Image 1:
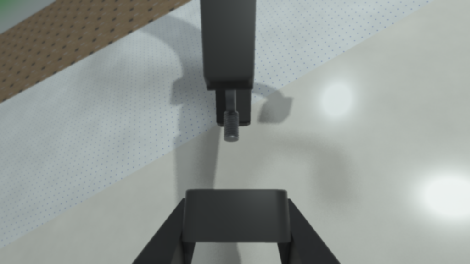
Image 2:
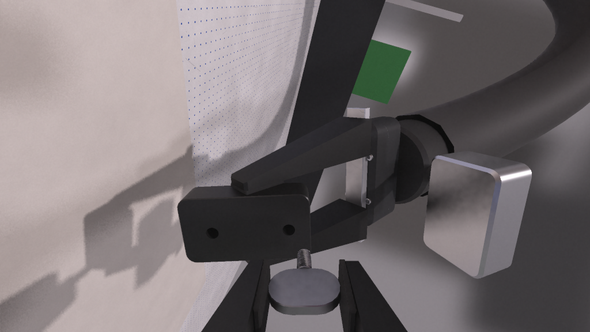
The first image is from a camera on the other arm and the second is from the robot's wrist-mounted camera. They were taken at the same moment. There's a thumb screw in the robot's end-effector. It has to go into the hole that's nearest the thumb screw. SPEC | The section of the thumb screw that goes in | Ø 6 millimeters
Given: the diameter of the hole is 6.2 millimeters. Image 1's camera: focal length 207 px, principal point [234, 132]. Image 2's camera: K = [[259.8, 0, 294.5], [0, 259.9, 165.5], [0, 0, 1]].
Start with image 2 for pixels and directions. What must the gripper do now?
Tilt the thumb screw's rear end 2° to the right, pivoting on its tip. Move the thumb screw 6.9 mm to the left and 0.9 mm nearer to the camera. Then push it straight in.
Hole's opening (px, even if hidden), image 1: [234, 191]
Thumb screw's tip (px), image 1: [231, 139]
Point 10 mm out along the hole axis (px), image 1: [234, 165]
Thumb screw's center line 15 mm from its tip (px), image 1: [231, 105]
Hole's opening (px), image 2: [288, 230]
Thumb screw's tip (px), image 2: [304, 254]
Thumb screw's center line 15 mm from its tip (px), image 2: [304, 279]
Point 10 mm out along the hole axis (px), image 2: [288, 241]
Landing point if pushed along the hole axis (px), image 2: [302, 231]
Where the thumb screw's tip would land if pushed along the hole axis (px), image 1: [230, 189]
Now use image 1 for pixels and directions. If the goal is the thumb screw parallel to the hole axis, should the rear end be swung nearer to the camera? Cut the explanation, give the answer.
Yes
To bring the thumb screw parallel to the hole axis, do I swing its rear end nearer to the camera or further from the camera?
Nearer
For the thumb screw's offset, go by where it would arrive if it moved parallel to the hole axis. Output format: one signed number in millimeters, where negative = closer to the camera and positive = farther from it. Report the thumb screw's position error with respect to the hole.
-6.8
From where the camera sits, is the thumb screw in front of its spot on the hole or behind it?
in front
